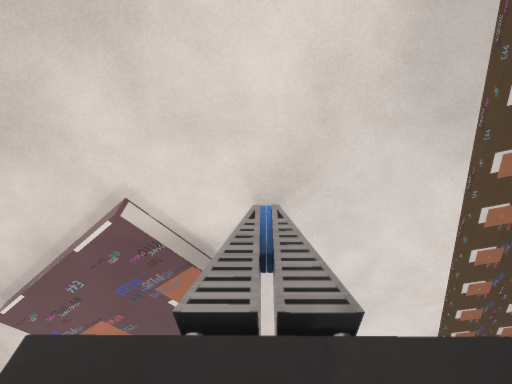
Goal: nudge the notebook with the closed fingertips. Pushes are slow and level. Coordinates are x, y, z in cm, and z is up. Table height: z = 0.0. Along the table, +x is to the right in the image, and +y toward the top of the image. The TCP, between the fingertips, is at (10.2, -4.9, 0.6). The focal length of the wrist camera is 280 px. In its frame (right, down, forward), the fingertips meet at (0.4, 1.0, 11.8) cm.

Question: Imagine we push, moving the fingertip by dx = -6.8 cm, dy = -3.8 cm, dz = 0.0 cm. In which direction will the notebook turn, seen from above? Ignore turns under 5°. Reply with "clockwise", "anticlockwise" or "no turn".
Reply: anticlockwise
